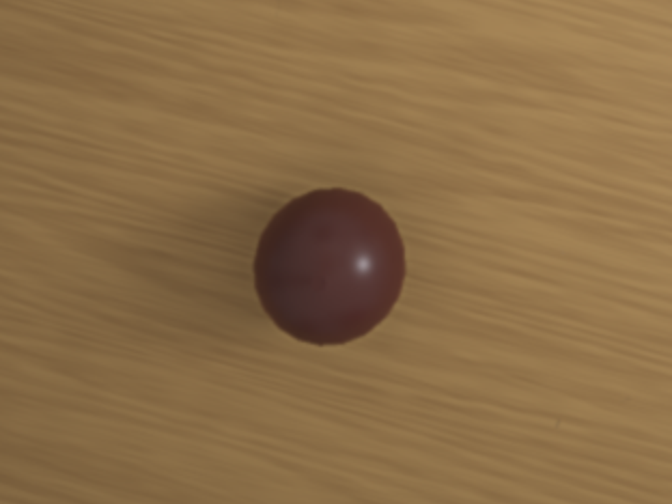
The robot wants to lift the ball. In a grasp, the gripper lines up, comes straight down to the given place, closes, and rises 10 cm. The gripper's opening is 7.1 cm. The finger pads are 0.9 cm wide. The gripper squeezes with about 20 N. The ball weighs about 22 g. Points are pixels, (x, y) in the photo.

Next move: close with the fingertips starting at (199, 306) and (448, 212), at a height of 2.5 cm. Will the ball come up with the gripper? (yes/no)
yes
